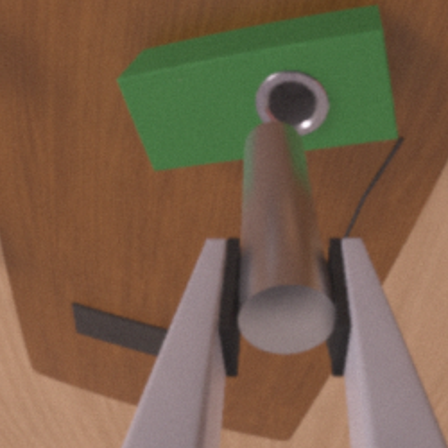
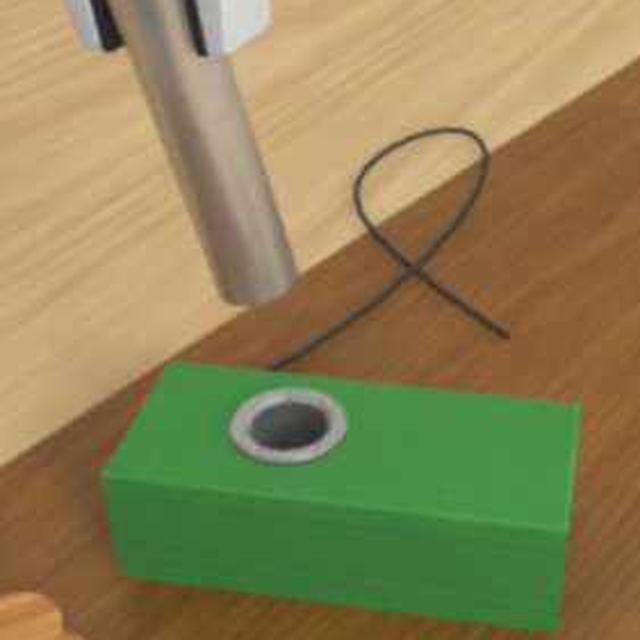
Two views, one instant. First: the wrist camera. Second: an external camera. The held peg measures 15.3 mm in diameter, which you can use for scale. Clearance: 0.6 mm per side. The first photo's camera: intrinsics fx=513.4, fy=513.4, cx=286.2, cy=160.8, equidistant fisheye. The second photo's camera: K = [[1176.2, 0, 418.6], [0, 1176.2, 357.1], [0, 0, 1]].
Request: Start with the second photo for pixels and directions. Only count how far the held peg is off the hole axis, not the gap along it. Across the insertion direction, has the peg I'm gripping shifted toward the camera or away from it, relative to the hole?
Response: It has shifted toward the camera.
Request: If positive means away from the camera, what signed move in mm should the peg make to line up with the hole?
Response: +7.4 mm
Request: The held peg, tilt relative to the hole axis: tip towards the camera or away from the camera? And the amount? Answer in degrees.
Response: Away, 2°
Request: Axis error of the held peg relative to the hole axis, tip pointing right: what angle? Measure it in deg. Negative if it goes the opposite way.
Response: 12
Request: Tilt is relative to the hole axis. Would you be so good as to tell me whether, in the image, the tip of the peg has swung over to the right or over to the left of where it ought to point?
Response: It has swung 12° over to the right.
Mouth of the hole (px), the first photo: (291, 105)
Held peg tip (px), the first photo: (274, 148)
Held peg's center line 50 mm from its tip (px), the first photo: (283, 269)
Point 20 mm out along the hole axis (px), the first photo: (285, 136)
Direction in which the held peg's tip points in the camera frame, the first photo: [-0.05, -0.45, 0.89]
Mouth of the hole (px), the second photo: (288, 422)
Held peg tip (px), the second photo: (258, 280)
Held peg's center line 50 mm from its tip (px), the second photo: (169, 26)
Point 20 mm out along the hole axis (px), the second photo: (281, 343)
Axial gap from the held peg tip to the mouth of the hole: 39.4 mm
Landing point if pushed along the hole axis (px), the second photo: (273, 446)
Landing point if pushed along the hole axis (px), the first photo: (289, 83)
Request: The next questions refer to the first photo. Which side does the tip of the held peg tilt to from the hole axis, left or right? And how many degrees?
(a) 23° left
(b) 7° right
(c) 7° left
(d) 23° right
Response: c
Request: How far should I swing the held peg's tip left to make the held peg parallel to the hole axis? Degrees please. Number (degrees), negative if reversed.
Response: -7
